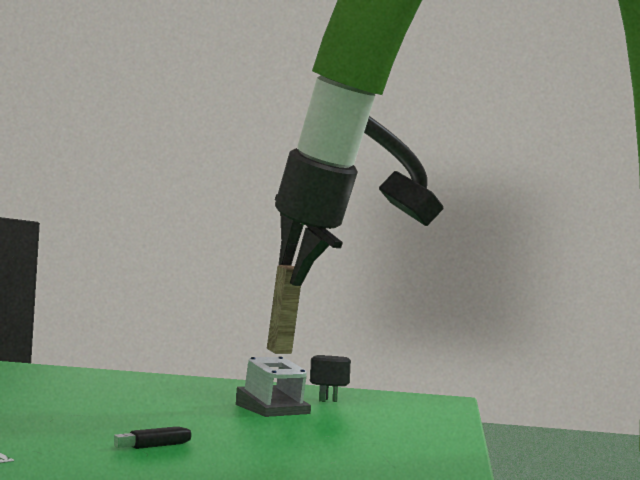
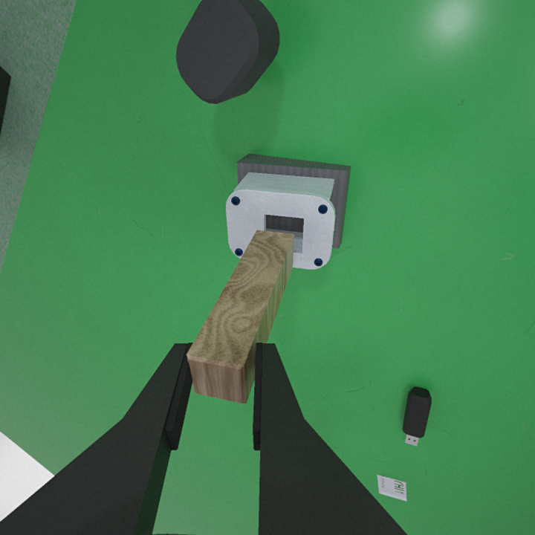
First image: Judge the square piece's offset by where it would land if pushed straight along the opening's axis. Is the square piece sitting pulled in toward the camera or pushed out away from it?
Pushed out away from the camera, 0.8 mm.
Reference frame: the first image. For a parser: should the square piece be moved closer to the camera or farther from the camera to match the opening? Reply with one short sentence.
It should be moved closer to the camera.
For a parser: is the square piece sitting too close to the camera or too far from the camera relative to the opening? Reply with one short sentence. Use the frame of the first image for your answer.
It is too far from the camera.
